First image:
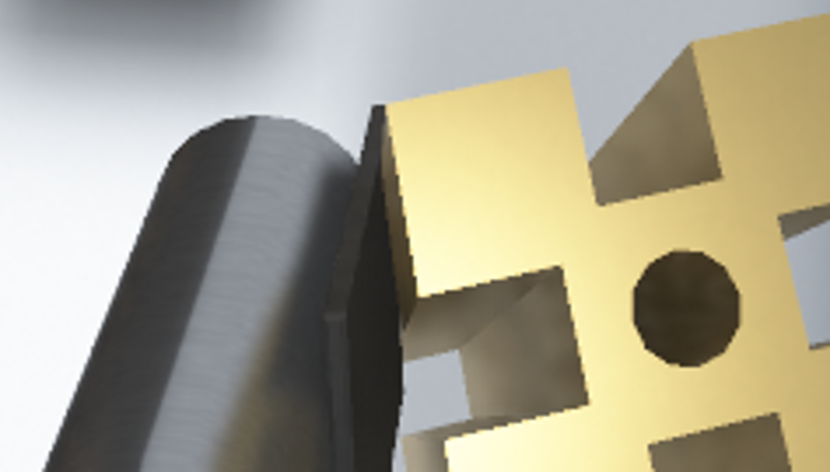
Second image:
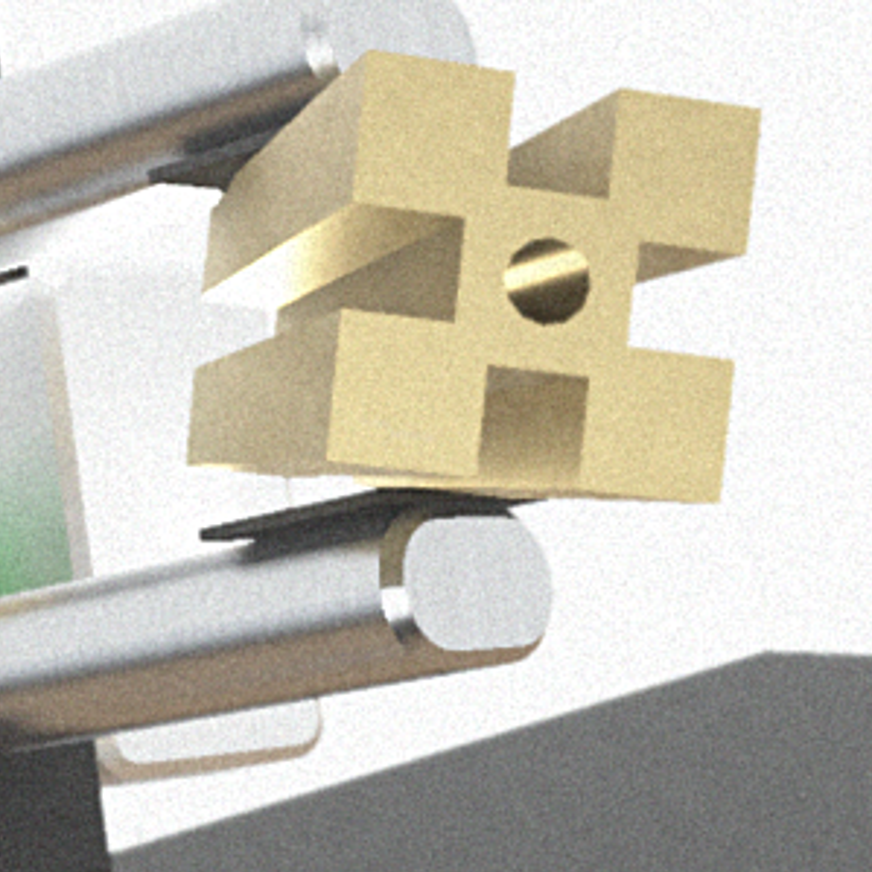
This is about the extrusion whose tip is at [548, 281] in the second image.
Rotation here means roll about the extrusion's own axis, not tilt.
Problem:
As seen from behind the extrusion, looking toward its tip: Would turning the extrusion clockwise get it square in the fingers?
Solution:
Yes
